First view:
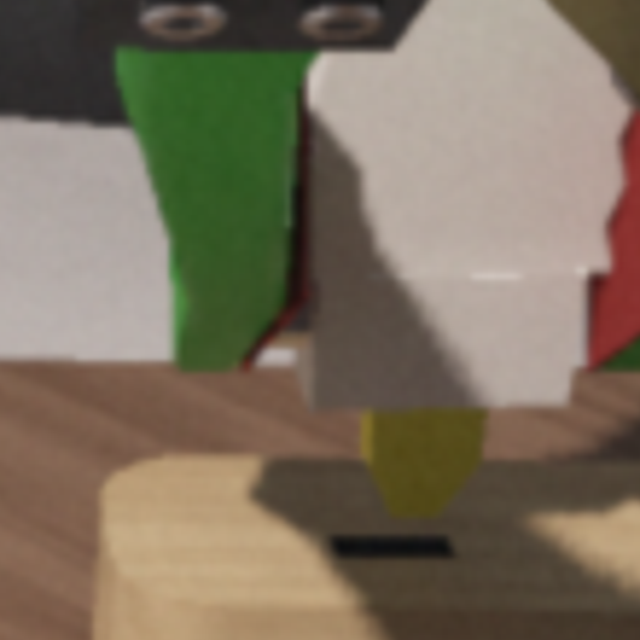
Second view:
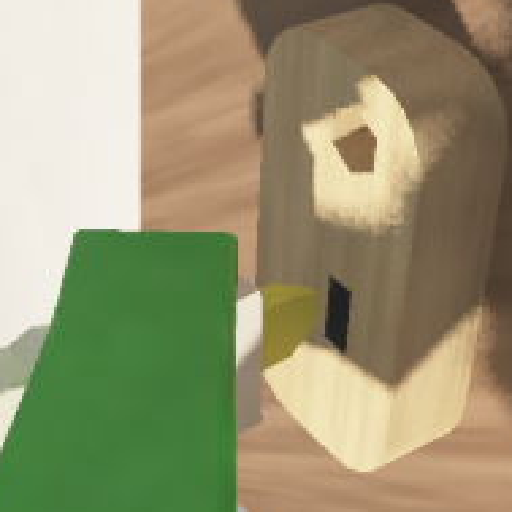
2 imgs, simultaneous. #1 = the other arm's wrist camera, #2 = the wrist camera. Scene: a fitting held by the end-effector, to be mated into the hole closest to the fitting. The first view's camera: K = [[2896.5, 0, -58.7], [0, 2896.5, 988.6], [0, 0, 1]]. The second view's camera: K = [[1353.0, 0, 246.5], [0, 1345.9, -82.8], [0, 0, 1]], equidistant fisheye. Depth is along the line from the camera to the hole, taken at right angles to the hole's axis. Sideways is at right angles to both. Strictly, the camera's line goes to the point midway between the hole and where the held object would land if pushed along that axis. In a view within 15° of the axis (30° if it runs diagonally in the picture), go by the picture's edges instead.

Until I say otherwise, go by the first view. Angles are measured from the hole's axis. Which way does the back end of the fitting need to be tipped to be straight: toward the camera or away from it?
The back end needs to be tipped away from the camera.
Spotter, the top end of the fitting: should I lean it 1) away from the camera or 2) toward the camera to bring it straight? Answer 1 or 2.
1
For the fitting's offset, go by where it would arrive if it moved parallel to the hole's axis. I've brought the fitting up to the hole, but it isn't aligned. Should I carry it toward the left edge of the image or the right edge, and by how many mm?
The left edge, 1.5 mm
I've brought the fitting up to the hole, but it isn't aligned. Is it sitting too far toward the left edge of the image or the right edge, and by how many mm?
The right edge, 1.5 mm
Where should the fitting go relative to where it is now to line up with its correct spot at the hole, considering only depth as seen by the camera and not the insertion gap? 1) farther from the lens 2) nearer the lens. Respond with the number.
2
